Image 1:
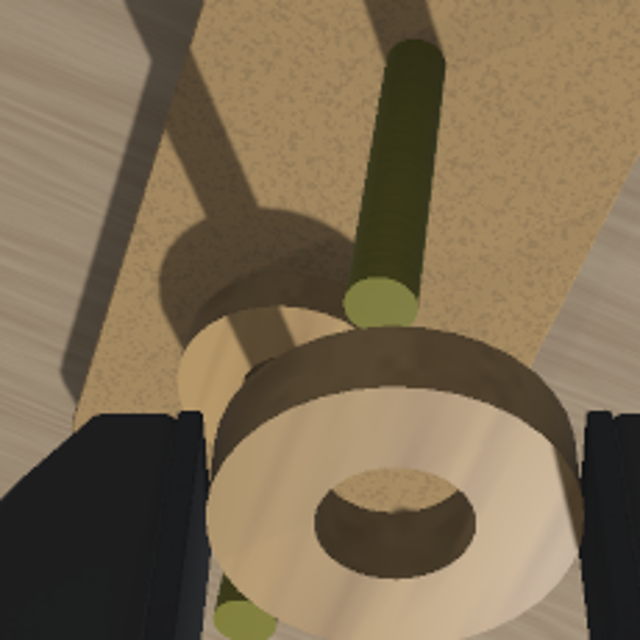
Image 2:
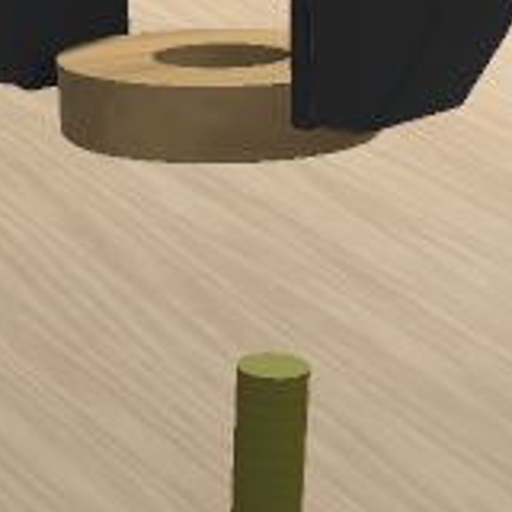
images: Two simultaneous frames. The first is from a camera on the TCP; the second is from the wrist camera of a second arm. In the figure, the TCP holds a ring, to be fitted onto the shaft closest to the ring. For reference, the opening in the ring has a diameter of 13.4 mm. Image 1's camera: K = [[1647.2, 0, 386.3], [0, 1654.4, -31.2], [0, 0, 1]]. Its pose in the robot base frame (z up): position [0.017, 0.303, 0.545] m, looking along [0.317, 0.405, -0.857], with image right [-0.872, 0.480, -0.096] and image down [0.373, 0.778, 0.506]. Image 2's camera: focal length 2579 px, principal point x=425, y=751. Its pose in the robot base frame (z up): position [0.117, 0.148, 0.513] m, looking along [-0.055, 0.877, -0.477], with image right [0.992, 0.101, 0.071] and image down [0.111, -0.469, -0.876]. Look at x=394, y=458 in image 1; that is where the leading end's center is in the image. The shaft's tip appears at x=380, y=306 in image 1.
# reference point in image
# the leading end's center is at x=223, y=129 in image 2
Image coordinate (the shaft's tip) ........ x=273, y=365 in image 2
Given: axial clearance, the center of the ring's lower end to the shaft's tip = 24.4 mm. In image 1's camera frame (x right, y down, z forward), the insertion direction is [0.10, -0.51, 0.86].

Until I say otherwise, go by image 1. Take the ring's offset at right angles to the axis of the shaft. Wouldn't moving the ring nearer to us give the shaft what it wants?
No

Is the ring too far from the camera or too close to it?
Too close to the camera, by 5.3 mm.

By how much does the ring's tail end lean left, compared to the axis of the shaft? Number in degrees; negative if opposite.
-5.4

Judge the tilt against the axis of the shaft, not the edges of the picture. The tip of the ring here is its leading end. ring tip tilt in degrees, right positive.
-5.4

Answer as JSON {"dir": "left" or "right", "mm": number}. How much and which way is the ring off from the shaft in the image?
{"dir": "right", "mm": 3.1}

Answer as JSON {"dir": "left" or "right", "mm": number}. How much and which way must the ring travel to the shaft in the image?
{"dir": "left", "mm": 3.1}

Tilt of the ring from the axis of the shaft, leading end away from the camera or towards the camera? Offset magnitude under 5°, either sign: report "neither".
neither
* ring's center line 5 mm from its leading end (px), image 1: x=395, y=505
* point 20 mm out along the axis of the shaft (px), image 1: x=359, y=457
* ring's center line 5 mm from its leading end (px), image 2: x=221, y=77
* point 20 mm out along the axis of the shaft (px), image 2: x=282, y=173
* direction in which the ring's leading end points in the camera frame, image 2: [0.00, 0.91, 0.42]
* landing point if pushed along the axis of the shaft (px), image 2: x=215, y=368
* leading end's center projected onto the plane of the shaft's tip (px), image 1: x=417, y=270
